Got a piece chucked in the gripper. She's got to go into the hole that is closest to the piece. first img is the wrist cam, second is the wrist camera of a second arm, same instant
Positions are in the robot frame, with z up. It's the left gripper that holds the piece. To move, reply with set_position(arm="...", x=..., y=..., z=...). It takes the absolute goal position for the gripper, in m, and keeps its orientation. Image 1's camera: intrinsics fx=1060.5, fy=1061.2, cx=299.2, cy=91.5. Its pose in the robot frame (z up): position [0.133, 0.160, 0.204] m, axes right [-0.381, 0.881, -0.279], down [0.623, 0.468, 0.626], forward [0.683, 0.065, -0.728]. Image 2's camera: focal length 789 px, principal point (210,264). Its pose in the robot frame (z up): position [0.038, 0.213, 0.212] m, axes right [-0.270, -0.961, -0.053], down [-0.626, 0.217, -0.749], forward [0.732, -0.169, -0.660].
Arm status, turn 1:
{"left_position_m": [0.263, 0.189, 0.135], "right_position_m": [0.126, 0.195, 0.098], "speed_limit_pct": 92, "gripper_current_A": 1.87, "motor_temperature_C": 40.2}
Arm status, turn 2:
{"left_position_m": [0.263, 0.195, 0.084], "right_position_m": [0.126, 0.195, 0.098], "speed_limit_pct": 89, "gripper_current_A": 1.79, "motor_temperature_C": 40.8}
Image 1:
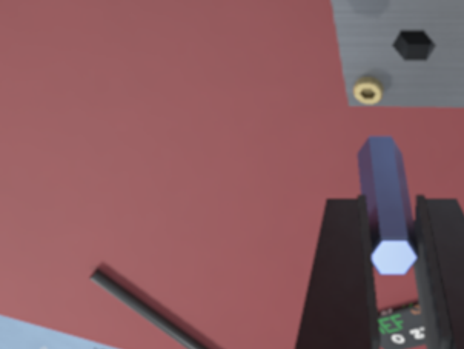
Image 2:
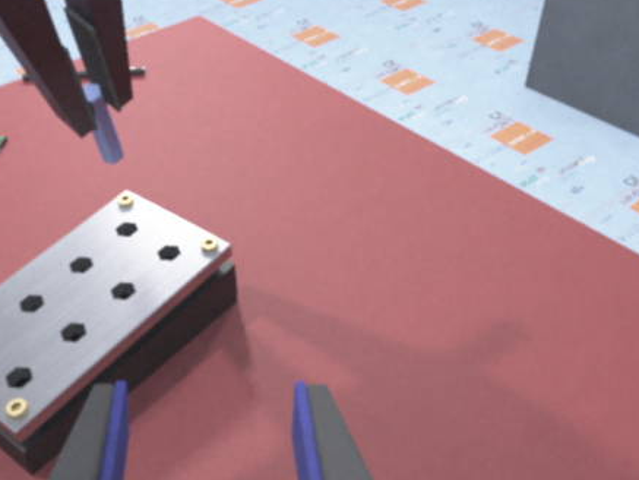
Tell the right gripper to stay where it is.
set_position(arm="right", x=0.126, y=0.195, z=0.098)

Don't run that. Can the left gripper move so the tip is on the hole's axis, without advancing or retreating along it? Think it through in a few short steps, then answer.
Now at [0.263, 0.195, 0.084]
Move by [-0.003, 0.001, 0.000]
x: 0.263 - 0.003 = 0.260
y: 0.195 + 0.001 = 0.196
z: 0.084 + 0.000 = 0.084
=> set_position(arm="left", x=0.260, y=0.196, z=0.084)
